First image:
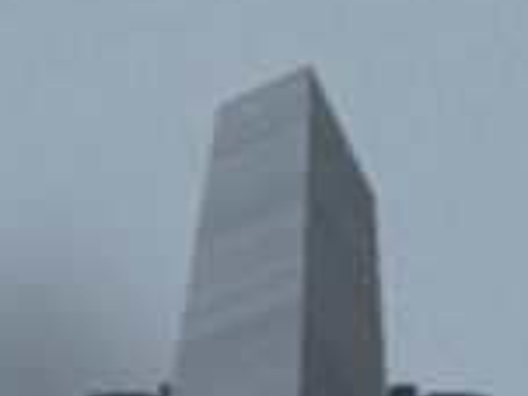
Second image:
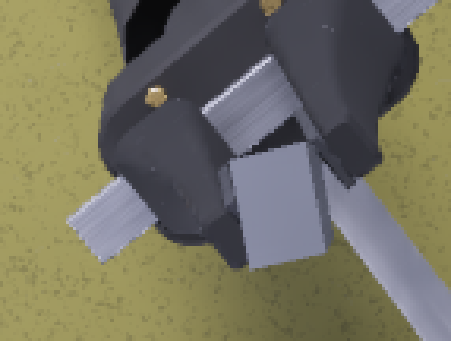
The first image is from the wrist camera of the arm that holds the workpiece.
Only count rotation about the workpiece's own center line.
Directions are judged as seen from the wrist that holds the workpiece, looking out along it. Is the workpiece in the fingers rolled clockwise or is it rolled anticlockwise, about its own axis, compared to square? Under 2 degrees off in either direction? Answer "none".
anticlockwise
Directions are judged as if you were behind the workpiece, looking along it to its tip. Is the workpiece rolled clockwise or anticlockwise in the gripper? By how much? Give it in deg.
anticlockwise, 25 degrees
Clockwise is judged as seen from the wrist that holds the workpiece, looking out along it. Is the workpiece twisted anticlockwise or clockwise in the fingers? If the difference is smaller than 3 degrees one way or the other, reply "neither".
anticlockwise
